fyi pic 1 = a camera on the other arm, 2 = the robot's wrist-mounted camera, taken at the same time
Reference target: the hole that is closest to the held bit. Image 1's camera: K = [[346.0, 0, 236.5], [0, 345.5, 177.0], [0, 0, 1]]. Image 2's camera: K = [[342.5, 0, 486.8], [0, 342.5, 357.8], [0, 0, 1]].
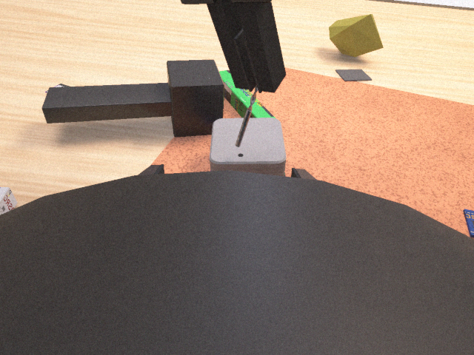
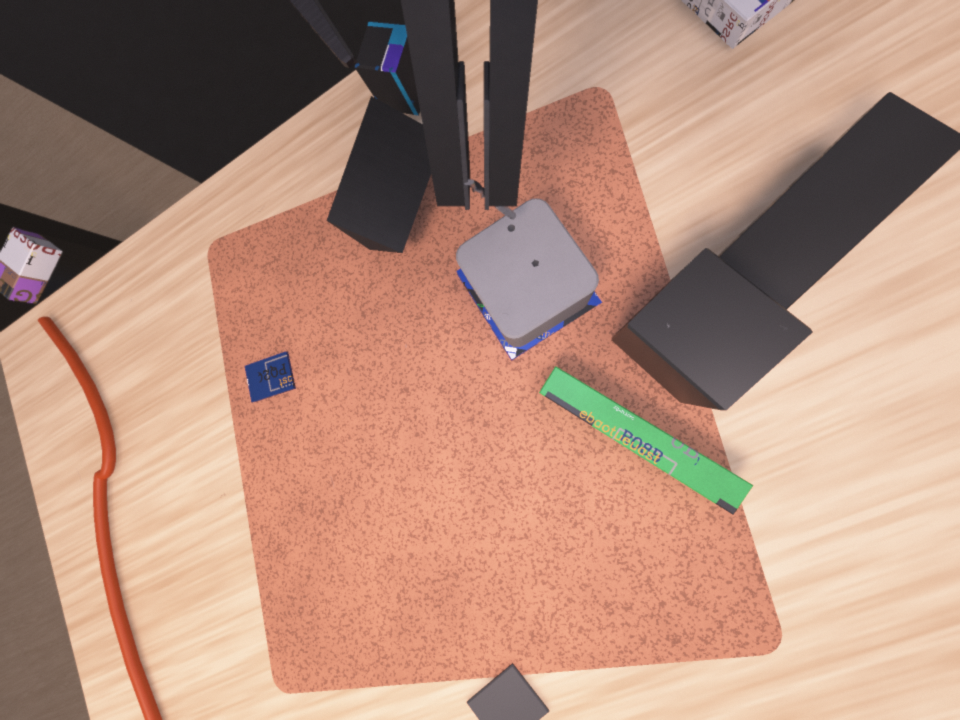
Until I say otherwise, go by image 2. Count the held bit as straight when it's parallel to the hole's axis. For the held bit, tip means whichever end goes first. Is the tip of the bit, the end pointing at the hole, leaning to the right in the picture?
Yes
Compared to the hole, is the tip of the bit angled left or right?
Right.
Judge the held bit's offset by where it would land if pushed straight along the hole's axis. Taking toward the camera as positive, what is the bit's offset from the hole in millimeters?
-1 mm
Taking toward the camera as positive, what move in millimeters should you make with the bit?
1 mm
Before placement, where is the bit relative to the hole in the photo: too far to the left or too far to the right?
It's too far to the right.
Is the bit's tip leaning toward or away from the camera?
It's leaning away from the camera.
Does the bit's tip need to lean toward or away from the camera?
It needs to lean toward the camera.
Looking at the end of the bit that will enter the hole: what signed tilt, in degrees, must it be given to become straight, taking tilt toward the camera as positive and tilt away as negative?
17.2°
